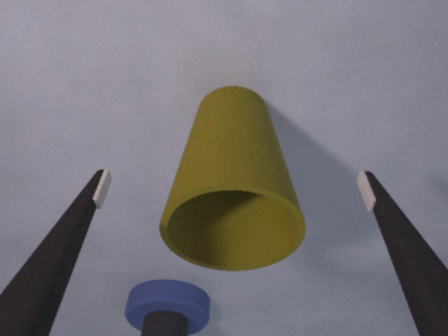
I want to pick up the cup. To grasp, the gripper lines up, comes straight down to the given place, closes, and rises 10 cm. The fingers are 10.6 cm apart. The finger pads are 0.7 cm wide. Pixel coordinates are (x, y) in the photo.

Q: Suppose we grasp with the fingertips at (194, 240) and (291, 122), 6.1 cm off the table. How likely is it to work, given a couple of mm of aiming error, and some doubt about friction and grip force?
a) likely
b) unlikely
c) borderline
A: a
